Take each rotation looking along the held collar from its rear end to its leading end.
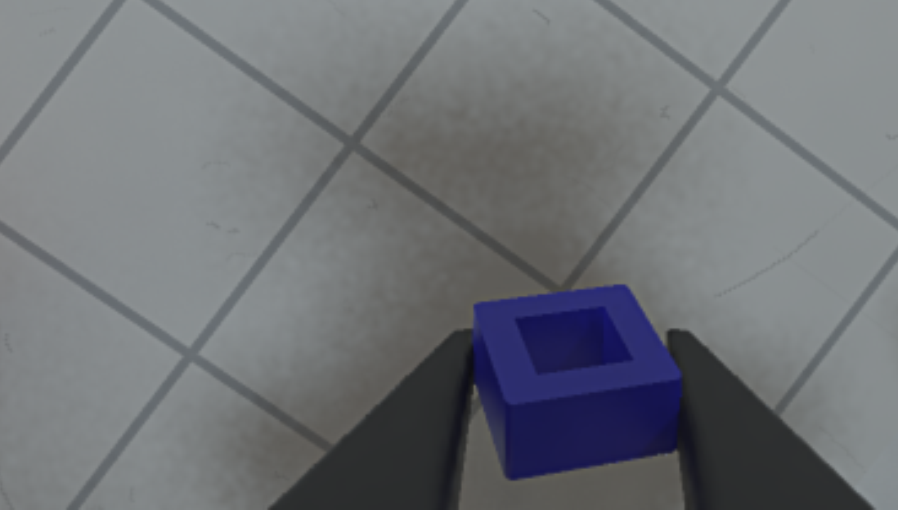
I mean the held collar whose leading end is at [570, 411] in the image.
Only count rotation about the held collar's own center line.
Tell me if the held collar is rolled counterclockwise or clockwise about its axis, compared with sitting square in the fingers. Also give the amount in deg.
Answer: 16° counterclockwise
